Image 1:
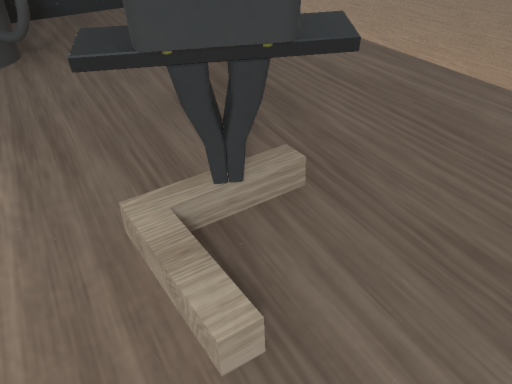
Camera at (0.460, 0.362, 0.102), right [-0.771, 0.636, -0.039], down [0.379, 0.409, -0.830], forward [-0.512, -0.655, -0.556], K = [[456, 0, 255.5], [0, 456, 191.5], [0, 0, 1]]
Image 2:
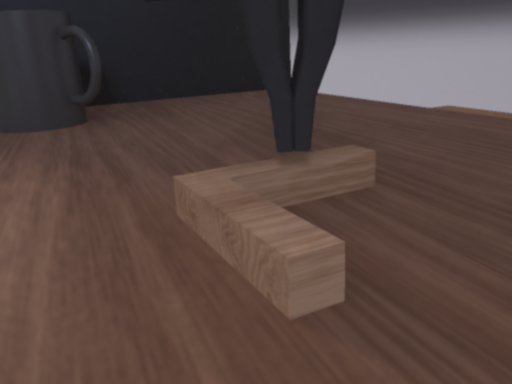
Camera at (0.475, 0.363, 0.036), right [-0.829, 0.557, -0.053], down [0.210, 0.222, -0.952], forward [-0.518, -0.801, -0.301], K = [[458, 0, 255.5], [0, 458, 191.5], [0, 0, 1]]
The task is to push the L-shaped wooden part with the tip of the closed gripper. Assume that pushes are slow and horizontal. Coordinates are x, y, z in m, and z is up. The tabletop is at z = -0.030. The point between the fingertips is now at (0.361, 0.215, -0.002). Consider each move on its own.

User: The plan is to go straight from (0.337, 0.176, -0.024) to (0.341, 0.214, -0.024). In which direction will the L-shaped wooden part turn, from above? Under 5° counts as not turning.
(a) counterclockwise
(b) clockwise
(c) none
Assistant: b

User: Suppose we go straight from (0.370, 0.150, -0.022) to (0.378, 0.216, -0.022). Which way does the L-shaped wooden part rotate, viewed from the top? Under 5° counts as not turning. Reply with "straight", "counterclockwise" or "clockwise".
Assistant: straight

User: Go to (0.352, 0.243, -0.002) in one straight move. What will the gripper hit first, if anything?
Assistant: Nothing

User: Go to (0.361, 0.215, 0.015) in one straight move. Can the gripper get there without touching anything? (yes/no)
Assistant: yes

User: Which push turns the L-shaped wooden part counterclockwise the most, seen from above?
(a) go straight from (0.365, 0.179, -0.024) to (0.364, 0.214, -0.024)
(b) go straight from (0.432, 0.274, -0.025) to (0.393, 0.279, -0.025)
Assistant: (b)

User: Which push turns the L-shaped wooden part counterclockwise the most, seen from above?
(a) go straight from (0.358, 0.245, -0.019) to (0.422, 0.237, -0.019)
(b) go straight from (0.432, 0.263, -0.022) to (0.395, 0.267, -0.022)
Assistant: (b)
